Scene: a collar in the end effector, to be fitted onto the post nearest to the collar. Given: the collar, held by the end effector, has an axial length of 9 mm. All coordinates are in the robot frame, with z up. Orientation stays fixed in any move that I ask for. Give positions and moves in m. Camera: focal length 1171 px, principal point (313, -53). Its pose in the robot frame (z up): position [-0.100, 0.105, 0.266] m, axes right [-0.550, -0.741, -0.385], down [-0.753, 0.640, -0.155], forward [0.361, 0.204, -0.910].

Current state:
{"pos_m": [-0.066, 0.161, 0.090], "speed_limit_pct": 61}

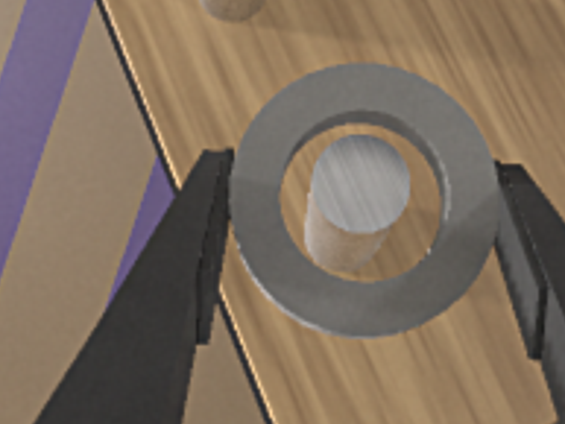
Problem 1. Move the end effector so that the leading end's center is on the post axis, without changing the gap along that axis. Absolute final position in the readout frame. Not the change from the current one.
[-0.063, 0.159, 0.089]
